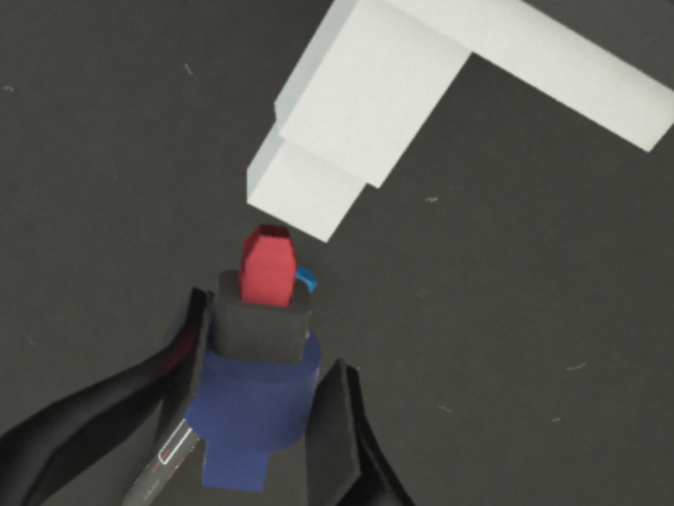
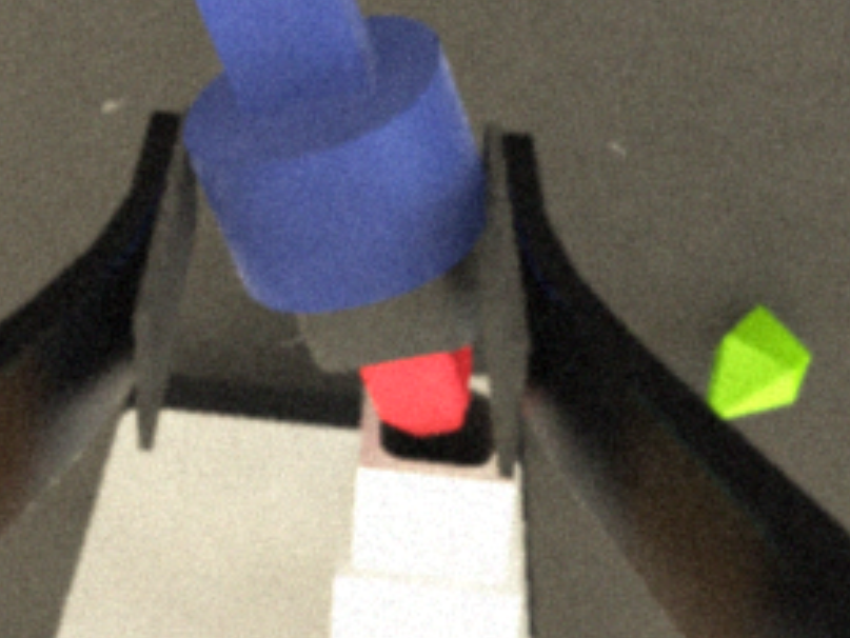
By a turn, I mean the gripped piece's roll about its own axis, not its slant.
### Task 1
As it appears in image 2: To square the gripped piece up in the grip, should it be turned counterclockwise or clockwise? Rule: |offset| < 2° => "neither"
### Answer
counterclockwise
